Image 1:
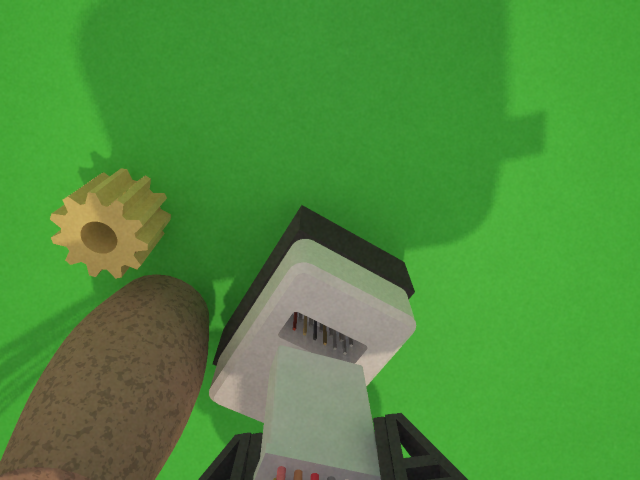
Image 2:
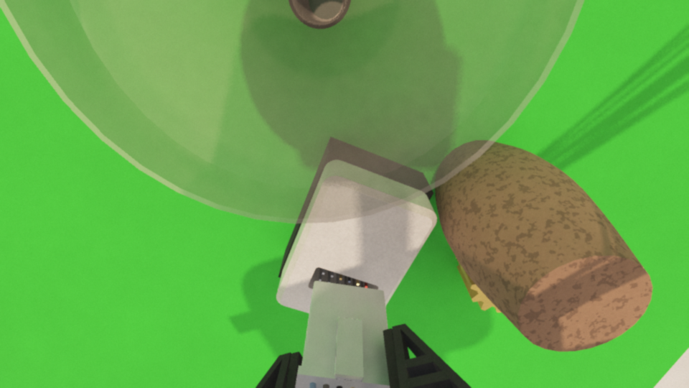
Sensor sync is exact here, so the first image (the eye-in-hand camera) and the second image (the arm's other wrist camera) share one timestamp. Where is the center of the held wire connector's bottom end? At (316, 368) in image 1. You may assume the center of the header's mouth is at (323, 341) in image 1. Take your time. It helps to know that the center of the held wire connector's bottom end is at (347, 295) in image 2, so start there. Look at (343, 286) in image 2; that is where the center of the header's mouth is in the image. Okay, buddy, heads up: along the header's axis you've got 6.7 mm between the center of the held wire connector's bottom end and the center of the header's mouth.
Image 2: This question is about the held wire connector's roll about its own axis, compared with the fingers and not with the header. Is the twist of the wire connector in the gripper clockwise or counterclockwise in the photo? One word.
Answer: clockwise
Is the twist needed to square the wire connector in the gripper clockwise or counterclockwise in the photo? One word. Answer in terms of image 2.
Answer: counterclockwise
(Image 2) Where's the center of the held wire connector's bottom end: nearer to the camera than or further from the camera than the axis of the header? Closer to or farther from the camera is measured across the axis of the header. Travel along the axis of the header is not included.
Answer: nearer
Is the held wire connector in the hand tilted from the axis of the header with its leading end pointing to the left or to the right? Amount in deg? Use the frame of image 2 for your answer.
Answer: right, 1 degree
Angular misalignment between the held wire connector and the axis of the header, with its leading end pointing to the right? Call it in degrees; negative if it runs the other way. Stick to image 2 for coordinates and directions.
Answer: +1
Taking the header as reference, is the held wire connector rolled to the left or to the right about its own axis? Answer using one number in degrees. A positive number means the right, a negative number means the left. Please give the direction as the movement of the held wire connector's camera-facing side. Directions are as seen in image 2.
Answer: -12
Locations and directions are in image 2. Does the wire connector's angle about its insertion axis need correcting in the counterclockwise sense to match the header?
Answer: No.
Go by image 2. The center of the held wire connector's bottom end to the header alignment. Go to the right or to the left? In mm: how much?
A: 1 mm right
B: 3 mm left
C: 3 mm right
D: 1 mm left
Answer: D
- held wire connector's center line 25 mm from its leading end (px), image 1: (319, 460)
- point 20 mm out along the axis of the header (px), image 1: (323, 404)
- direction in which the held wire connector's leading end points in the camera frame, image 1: [-0.03, -0.41, 0.91]
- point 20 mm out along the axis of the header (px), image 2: (343, 338)
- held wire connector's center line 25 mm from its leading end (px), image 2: (345, 373)
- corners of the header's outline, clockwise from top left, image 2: (316, 266), (379, 286), (368, 306), (307, 287)
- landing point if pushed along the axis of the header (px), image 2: (347, 280)
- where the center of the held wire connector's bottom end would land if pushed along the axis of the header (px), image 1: (316, 349)
